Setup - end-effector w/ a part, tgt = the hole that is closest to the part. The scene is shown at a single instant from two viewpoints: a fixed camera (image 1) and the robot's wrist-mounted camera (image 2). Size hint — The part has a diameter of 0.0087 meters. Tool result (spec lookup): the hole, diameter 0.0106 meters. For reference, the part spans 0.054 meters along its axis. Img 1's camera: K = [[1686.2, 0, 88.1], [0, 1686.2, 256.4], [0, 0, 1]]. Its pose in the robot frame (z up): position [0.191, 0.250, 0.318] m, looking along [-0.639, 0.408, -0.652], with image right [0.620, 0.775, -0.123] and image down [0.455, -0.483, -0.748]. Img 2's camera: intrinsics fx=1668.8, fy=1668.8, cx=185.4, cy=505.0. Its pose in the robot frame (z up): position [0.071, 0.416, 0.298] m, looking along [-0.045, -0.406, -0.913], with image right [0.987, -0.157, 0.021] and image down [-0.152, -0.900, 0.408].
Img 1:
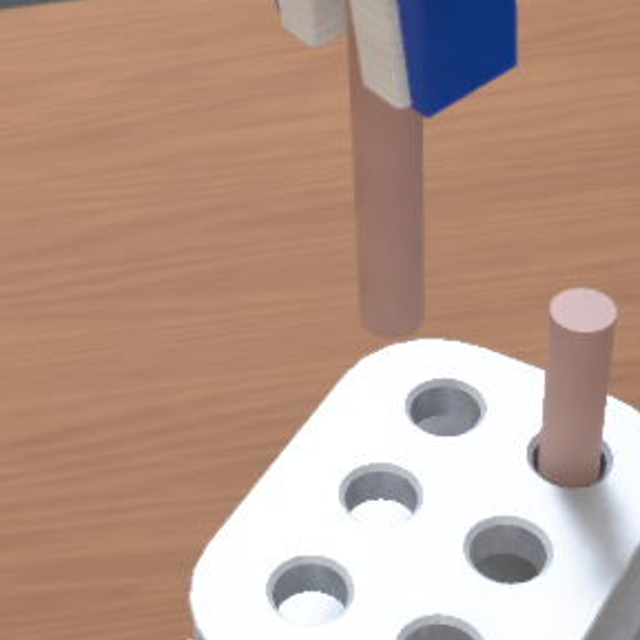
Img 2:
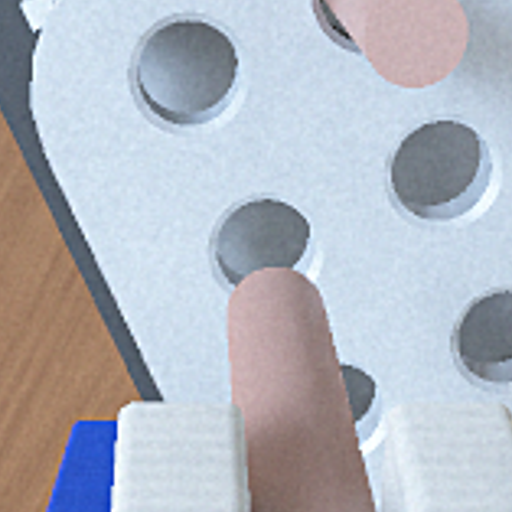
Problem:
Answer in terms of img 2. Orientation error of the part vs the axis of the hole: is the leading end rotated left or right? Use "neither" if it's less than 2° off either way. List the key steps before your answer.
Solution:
Leading end at (275, 314)
30 mm back along its center line: (296, 443)
If it were straight, that would be at (305, 443)
The difference has a component of 8.7 px left
At about 14.12 px/mm, that's 8.7 / 14.12 = 0.6 mm
Its tail end leans asin(0.6 / 30) = 1° that way, so its leading end points right
So: neither

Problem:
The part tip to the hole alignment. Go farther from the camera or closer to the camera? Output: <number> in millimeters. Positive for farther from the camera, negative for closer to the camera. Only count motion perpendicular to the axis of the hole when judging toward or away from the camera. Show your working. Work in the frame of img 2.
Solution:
Img 2: leading end at (275, 314), hole at (266, 250)
Img 1: leading end at (392, 316), hole at (380, 494)
Let g be the gap along the axis, d the offset away from img 2's camera, and s the offset to the right in img 2
s ≈ -0.5 mm
In img 2 it looks 5.6 mm out along the axis: 0.27 g + 0.96 d + 0.01 s = 5.6
In img 1 it looks 23.7 mm out along the axis: 0.65 g - 0.58 d - 0.49 s = 23.7
Solving: g = 33.0 mm, d = -3.4 mm
So: 3.4
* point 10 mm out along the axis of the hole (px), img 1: (380, 448)
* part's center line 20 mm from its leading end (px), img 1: (388, 200)
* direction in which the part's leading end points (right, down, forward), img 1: [0.14, 0.76, 0.64]
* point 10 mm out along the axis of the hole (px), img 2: (272, 277)
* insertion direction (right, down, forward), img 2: [-0.02, -0.41, 0.91]
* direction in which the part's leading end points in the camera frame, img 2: [0.00, -0.41, 0.91]
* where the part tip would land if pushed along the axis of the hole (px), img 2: (253, 220)
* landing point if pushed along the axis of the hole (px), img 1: (393, 478)

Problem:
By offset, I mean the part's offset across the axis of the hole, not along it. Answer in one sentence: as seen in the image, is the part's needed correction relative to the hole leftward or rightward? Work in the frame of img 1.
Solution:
Its needed correction is leftward.

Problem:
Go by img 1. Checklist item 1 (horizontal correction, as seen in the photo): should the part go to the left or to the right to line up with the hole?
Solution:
Left
